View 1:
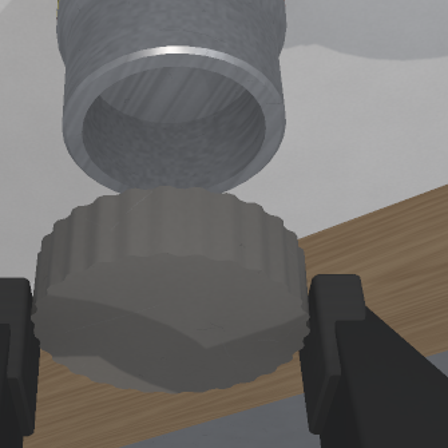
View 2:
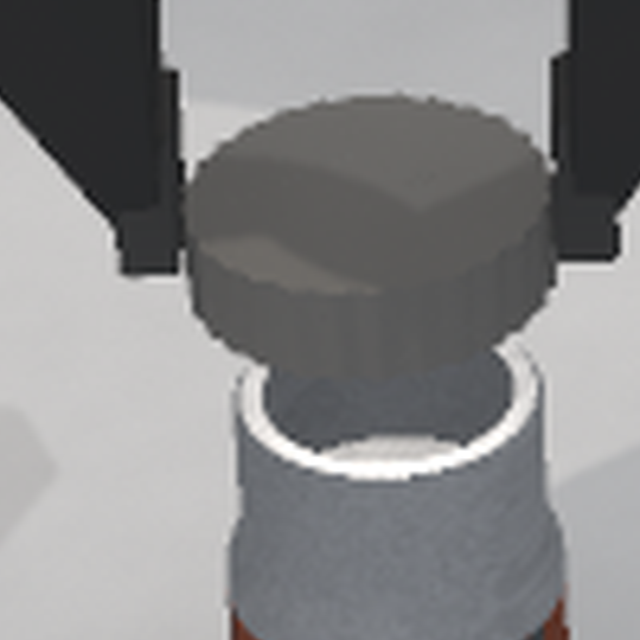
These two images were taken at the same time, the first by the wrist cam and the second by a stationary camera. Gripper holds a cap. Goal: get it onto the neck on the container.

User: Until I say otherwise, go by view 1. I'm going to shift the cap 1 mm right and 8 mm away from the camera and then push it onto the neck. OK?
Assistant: Not yet. That move goes the wrong way. Shift the cap 1 mm right and 8 mm toward the camera. Then push it straight on.
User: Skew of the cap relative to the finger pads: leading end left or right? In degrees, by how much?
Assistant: 2° right
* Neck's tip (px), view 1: [173, 135]
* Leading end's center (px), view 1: [170, 270]
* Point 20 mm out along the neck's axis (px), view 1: [176, 232]
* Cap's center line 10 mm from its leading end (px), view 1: [169, 323]
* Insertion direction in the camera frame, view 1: [0.01, -0.85, 0.53]
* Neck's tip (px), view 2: [387, 391]
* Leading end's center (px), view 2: [373, 277]
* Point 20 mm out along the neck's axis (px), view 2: [381, 249]
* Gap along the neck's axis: 22 mm
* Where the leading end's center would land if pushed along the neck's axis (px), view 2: [380, 430]
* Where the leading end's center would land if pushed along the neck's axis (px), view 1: [167, 168]
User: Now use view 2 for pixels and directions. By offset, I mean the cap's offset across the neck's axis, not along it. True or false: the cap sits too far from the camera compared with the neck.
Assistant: False
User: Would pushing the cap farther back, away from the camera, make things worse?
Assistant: No
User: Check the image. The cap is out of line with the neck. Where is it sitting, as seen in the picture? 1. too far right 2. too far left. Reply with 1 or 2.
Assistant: 2
